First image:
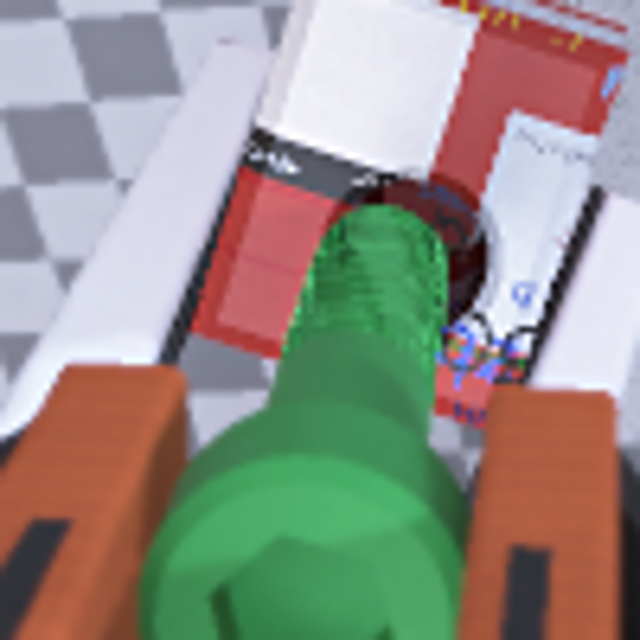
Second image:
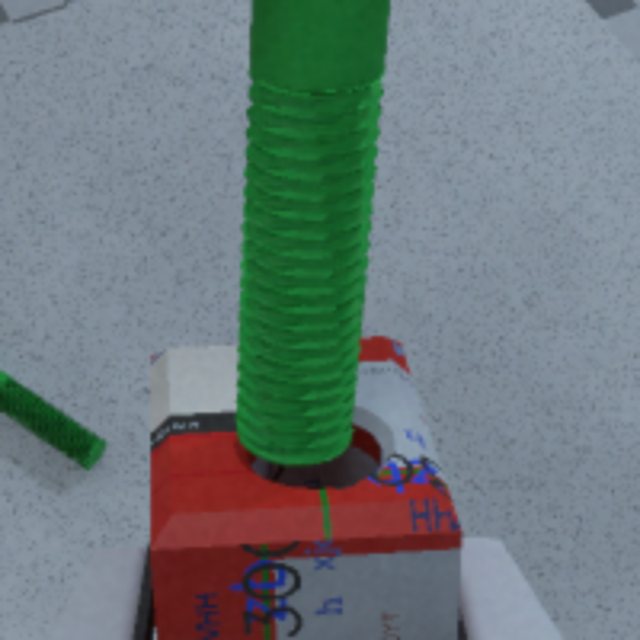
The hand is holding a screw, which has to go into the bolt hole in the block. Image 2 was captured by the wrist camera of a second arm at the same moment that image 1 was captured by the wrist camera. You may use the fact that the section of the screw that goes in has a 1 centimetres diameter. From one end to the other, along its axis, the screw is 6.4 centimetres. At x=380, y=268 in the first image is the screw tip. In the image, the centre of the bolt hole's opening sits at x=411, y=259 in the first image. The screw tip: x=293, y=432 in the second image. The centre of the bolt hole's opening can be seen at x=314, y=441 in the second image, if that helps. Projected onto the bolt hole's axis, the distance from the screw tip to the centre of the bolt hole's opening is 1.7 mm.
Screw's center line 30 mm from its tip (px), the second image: x=314, y=99
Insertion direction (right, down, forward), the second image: [0.05, 0.89, 0.46]
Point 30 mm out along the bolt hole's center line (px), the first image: x=370, y=340
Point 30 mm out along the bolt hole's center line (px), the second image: x=309, y=105
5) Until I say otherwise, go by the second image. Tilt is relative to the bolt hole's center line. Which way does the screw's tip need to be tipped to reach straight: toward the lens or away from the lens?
Toward the lens, by 4°.
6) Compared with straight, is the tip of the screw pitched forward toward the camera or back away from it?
The tip is pitched back away from the camera.
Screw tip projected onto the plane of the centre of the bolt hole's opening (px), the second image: x=293, y=449
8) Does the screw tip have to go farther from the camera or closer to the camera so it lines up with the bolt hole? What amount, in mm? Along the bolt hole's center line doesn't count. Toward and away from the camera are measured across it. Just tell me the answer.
Farther, 1.2 mm
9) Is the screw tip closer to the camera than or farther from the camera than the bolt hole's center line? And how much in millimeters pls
Closer, 1.2 mm
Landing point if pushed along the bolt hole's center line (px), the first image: x=383, y=264
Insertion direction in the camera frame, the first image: [0.04, -0.15, 0.99]
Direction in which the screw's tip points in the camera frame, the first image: [0.00, -0.24, 0.97]
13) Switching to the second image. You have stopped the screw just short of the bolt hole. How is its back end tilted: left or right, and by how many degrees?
Right, 4°
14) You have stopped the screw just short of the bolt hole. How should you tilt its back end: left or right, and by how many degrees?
Left, 4°
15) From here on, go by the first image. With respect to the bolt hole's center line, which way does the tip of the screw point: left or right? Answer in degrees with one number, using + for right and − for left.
-2
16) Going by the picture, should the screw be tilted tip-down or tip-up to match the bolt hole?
tip-down
